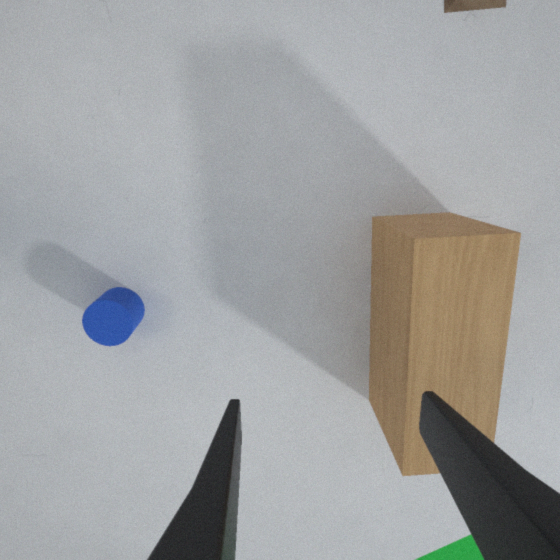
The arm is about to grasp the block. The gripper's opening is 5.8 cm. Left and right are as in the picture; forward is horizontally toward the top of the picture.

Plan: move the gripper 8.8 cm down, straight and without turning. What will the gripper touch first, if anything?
Nothing
